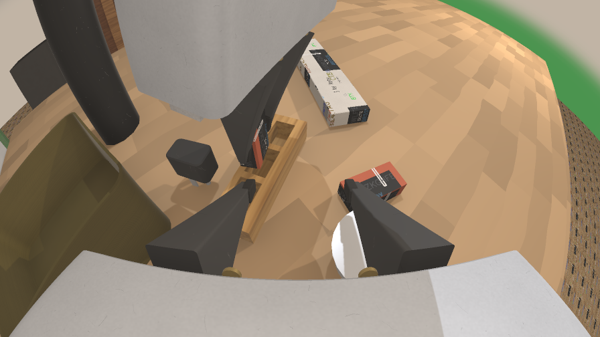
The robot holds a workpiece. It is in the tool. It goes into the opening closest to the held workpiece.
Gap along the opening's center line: 4 mm
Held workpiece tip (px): [255, 154]
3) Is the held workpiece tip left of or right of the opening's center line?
Left
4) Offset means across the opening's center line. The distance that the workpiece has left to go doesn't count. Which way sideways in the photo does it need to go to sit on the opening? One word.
right
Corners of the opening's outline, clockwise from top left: [260, 145], [280, 151], [265, 178], [244, 170]
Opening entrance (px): [262, 161]
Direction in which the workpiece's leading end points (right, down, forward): [-0.01, 0.60, 0.80]
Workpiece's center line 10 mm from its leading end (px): [253, 146]
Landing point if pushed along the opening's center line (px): [255, 157]
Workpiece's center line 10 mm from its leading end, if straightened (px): [253, 146]
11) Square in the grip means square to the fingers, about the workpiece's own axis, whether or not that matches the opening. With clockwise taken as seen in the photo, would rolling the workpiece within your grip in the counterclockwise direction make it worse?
Yes
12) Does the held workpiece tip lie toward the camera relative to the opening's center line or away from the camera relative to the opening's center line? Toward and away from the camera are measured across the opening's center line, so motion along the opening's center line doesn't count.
Away
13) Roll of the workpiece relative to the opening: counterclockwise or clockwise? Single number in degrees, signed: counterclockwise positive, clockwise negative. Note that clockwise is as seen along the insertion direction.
10
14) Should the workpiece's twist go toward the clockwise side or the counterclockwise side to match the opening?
clockwise
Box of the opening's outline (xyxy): [244, 145, 280, 178]
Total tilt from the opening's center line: 0 degrees
